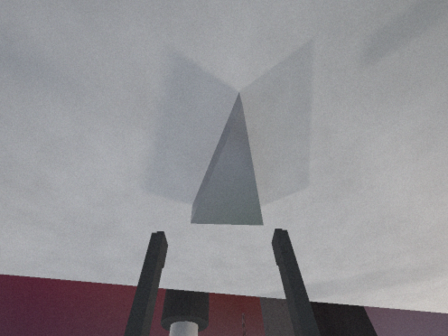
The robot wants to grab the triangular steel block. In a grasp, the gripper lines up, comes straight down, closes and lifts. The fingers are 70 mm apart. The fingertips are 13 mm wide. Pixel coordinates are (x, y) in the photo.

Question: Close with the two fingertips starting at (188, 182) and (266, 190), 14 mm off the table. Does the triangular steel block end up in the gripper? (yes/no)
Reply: yes
